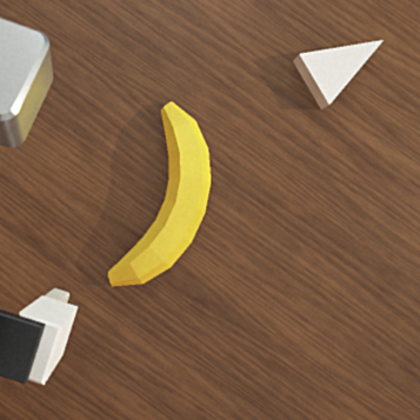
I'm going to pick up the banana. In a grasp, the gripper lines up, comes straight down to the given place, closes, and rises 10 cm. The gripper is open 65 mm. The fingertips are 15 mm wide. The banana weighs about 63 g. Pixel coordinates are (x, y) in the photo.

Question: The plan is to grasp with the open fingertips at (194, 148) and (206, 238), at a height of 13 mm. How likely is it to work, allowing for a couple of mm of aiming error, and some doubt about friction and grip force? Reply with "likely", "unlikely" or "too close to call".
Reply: unlikely
